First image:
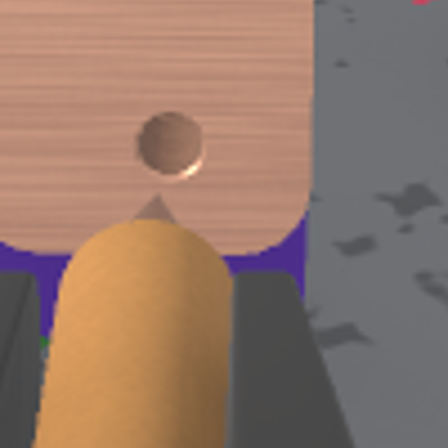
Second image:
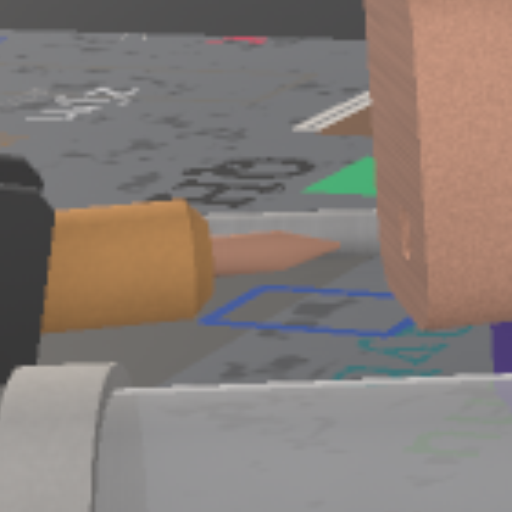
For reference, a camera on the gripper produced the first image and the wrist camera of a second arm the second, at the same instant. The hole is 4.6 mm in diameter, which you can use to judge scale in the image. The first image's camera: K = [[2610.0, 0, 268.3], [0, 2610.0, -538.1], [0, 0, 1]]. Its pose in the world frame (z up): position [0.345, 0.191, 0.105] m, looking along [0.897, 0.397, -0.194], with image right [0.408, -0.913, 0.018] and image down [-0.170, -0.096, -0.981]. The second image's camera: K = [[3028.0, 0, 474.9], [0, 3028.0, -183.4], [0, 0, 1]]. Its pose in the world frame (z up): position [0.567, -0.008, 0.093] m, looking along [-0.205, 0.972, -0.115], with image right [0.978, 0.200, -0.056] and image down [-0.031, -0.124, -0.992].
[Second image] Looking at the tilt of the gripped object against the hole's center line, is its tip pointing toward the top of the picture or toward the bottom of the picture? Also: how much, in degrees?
1° down
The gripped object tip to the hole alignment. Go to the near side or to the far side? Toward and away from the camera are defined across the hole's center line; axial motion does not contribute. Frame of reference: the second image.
Near side
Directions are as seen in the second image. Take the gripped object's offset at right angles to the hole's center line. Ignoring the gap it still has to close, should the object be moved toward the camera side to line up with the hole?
Yes
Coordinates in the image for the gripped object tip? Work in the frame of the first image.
(157, 198)
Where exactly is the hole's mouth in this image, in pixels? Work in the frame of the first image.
(169, 146)
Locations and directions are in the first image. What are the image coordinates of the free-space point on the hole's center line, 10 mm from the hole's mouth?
(164, 213)
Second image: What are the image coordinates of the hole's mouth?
(405, 231)
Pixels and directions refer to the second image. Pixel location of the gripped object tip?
(339, 245)
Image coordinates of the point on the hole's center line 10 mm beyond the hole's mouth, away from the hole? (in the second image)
(301, 243)
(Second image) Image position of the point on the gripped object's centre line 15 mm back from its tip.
(182, 259)
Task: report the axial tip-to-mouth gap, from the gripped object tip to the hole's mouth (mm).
6
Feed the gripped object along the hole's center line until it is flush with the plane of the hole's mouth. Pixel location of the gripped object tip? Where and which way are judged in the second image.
(404, 238)
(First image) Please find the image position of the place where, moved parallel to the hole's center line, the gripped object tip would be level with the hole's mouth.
(160, 156)
